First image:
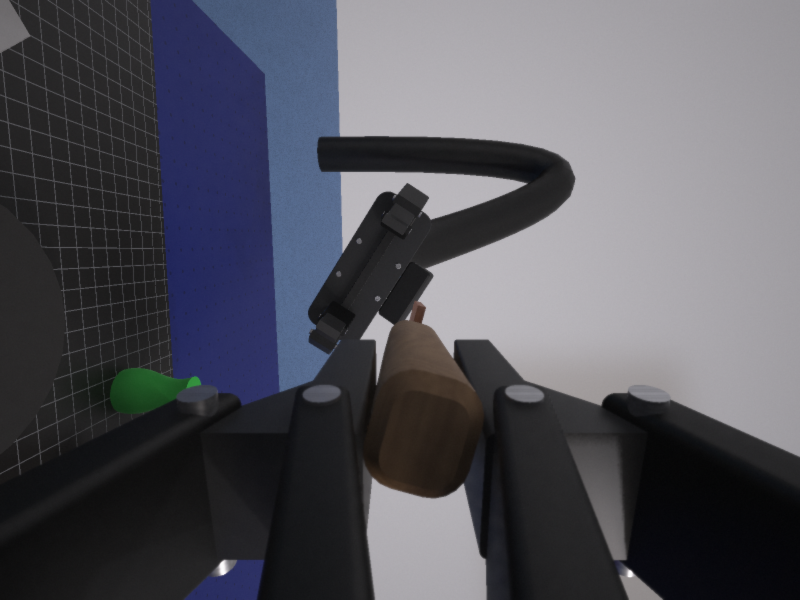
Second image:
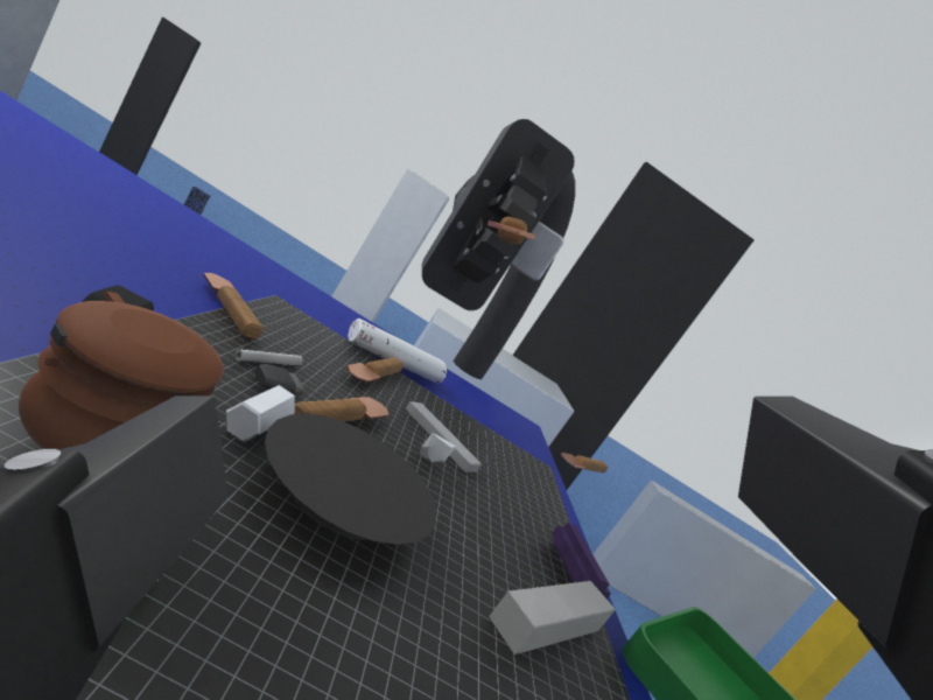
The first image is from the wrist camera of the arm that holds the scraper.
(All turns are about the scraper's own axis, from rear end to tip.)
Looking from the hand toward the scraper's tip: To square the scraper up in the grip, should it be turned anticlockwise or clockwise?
Anticlockwise
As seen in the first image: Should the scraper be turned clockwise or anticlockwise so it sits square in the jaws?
Anticlockwise
